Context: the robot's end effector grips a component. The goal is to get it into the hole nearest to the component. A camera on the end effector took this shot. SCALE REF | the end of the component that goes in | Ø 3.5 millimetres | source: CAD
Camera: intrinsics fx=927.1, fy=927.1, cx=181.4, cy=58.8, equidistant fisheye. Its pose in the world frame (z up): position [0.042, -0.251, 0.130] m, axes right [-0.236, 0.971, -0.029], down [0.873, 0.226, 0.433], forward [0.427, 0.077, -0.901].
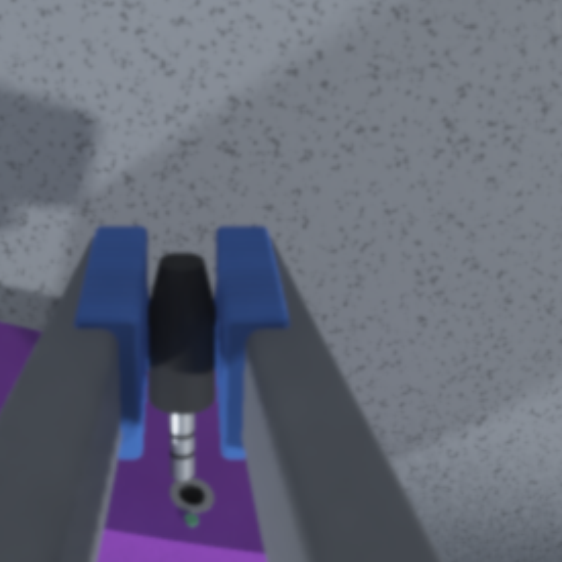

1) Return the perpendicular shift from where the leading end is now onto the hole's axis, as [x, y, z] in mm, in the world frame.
[0.0, 2.8, -0.6]
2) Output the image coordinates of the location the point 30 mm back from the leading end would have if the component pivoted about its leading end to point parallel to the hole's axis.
(238, 332)
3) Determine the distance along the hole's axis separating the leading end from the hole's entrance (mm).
5.0 mm
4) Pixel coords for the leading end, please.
(181, 475)
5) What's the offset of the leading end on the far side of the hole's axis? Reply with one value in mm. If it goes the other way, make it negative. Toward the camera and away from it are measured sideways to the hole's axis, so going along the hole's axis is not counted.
-1.4
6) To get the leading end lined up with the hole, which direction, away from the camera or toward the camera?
Away
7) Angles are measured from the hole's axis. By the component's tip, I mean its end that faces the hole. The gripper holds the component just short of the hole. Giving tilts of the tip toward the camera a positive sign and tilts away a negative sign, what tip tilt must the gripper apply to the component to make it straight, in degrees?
-10°
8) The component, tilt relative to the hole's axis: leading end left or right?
Right
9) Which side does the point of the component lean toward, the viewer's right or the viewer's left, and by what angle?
The viewer's right, 17°
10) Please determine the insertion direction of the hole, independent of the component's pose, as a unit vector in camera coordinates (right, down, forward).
[-0.24, 0.87, 0.43]
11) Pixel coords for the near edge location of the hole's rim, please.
(188, 504)
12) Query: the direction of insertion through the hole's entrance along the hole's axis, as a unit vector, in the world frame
[1.00, 0.00, 0.00]
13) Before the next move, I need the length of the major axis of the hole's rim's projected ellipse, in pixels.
27 px
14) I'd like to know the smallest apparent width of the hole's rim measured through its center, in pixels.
21 px
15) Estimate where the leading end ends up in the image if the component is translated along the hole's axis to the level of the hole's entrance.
(173, 495)
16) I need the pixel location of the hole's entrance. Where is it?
(192, 494)
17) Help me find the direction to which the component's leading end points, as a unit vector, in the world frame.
[0.94, 0.24, 0.24]
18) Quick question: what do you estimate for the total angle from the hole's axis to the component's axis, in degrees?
20°
